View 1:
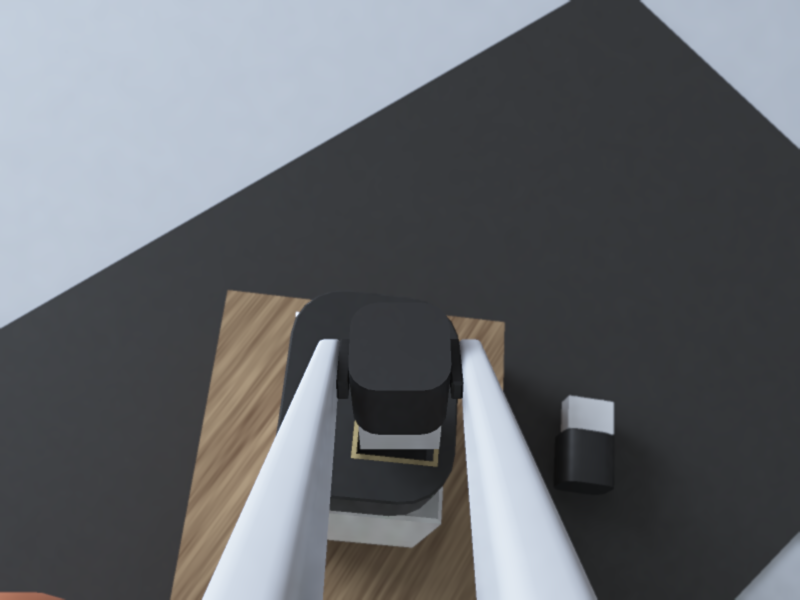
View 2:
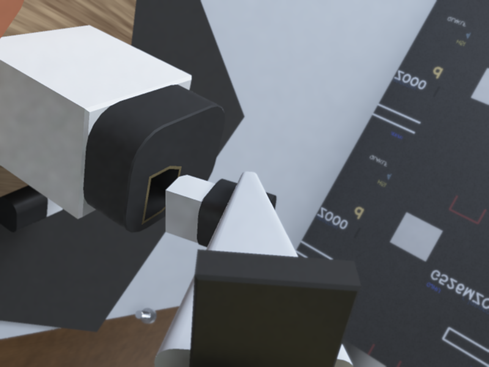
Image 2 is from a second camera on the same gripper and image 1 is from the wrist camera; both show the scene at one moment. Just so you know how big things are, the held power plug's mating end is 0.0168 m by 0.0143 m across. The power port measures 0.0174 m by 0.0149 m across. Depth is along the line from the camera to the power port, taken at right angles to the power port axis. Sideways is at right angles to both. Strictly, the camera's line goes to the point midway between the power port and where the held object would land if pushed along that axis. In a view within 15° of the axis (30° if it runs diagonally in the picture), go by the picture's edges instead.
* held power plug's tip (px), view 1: [399, 419]
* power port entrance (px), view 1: [397, 425]
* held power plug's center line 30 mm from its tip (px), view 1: [399, 349]
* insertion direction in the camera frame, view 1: [-0.12, 0.40, 0.91]
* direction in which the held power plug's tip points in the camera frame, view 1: [0.00, 0.57, 0.82]
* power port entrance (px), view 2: [162, 191]
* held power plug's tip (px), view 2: [175, 199]
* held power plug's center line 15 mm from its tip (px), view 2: [217, 213]
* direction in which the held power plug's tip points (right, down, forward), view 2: [-0.93, -0.28, 0.26]
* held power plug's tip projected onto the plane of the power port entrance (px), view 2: [162, 191]
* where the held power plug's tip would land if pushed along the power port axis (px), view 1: [396, 425]
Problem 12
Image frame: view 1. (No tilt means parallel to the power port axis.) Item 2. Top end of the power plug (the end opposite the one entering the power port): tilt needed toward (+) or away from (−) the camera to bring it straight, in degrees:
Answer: 8°
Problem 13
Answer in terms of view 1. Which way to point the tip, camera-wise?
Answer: Away from the camera.
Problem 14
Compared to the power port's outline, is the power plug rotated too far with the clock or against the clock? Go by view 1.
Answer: against
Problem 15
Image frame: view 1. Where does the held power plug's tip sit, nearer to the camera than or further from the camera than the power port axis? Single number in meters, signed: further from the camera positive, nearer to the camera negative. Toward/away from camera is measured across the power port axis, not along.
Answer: -0.0002
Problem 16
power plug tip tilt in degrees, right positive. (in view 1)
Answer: 10
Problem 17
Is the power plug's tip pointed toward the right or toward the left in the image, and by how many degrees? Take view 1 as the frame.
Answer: Toward the right, 10°
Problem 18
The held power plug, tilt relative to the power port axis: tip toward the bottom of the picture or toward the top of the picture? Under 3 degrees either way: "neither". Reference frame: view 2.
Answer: down
